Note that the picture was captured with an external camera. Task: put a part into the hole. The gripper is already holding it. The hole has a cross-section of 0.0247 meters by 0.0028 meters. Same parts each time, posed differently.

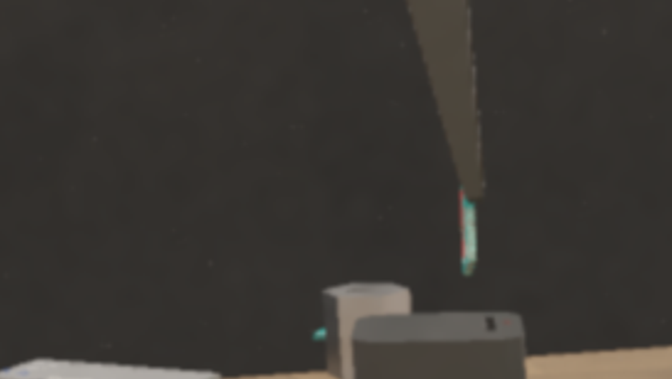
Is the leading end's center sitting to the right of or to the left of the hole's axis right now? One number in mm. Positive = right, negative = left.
-5.0
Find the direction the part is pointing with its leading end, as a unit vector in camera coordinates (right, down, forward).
[-0.04, 0.95, -0.31]

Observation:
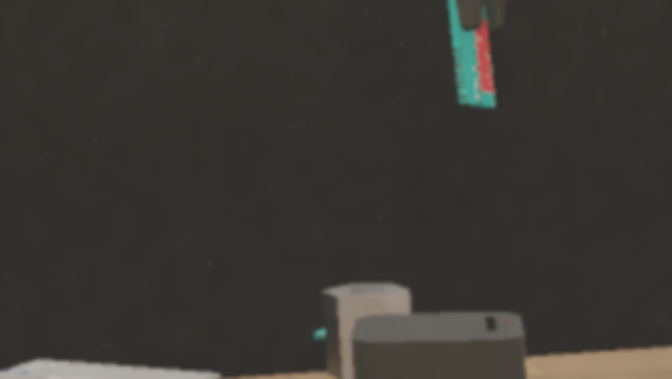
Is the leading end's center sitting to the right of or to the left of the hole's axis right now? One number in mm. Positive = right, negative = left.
0.2
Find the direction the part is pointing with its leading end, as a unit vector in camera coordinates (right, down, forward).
[0.07, 0.99, -0.14]

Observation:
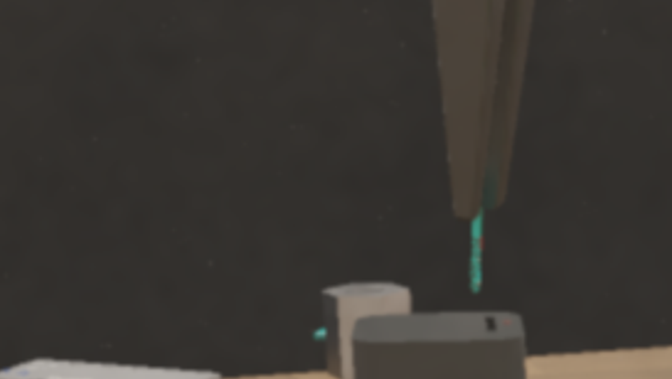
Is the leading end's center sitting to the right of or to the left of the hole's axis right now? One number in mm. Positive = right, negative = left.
-3.4
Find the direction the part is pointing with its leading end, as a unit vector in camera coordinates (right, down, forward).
[0.02, 0.99, 0.16]

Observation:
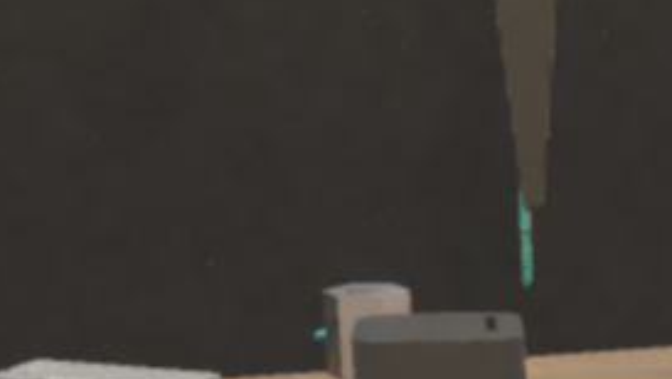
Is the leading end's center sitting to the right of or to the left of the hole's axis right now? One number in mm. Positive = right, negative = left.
11.2
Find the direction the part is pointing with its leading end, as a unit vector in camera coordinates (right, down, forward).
[0.04, 1.00, 0.01]

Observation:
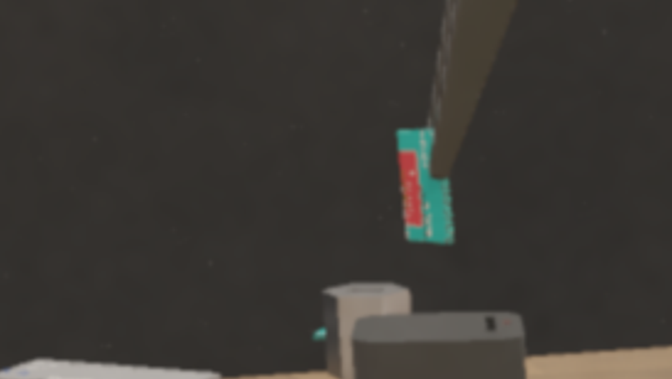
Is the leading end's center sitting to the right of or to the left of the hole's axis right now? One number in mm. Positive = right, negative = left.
-15.5
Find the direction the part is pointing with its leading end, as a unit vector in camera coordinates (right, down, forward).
[0.08, 1.00, -0.05]

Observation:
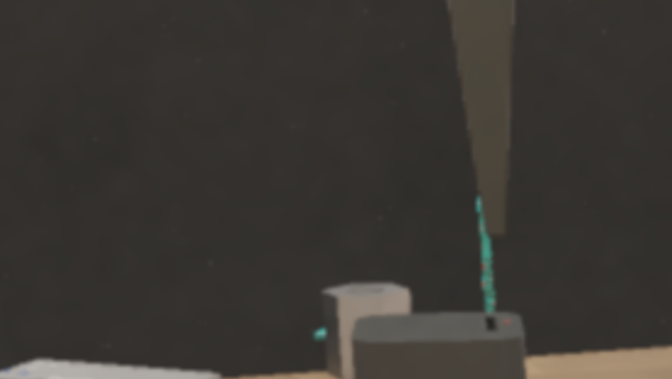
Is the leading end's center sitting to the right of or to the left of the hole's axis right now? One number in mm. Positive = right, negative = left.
0.0
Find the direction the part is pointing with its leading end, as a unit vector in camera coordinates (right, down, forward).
[0.06, 1.00, 0.00]
